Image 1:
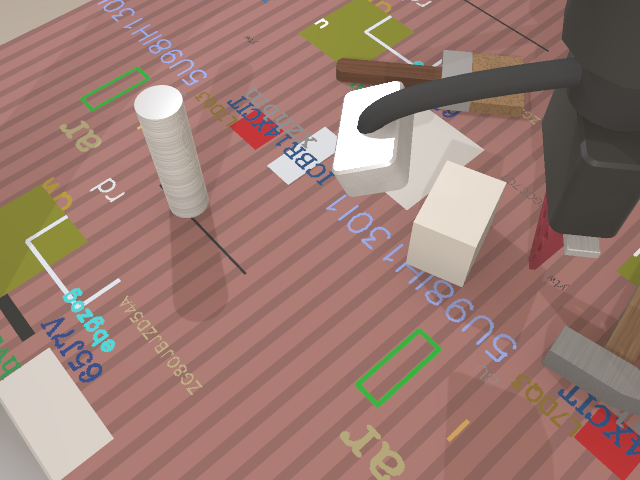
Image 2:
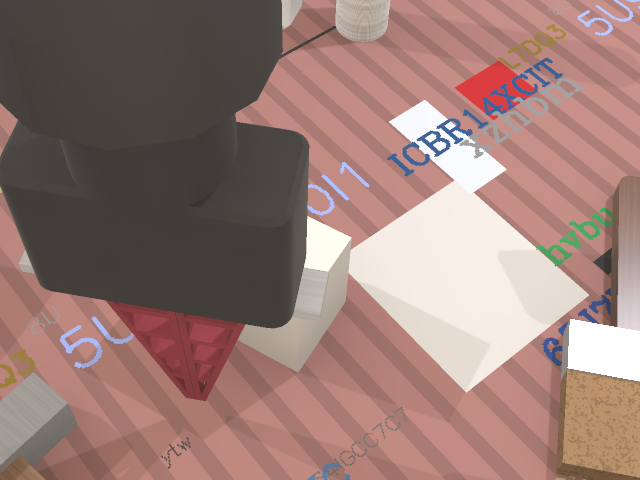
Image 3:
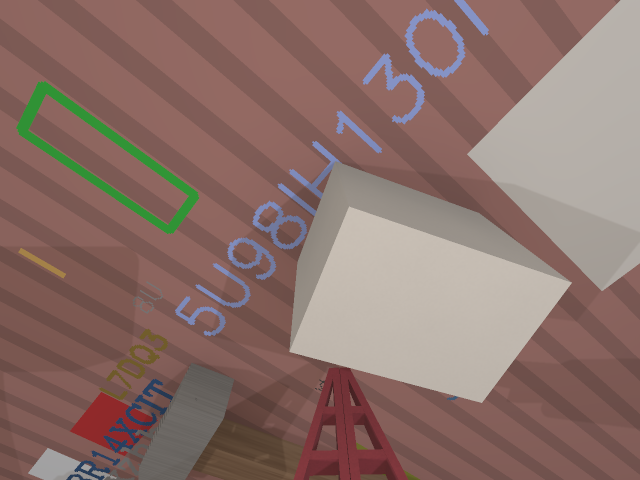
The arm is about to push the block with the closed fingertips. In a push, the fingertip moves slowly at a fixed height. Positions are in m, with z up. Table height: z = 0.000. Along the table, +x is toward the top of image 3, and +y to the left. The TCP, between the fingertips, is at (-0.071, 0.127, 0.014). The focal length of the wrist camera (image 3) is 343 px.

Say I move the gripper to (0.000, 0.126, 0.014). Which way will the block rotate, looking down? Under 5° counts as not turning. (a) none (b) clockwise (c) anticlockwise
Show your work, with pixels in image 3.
The push goes from (339, 371) to (347, 217).
In image 3, it goes mostly up.
The center of mass is at (401, 269). Projected to the push's height, it's at (393, 253).
The push's line passes left of the center of mass.
Pushing up, left of the center of mass, turns it clockwise.
Answer: b
